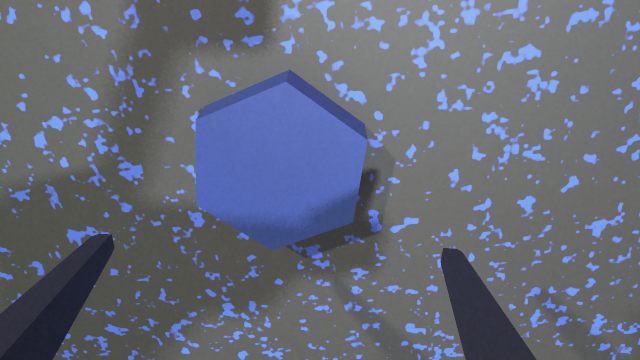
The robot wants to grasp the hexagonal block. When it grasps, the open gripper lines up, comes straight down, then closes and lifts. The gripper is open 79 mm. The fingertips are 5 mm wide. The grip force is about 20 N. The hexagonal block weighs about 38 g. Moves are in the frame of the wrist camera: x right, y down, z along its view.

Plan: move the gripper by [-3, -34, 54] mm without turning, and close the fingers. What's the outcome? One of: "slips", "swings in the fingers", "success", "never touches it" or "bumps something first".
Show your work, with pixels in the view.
Open fingertips: [170, 125] and [393, 134]
Their height above the table: 5 mm
Way in: clear.
The fingers overlap it by 9 mm from their tips.
Width at the pads: 57 mm
Once gripped, the pads press on it head-on.
Weight: about 38 g
Center of mass: [280, 164], 13 mm horizontally from the middle of where it's gripped
The pads can hold that.
Answer: success
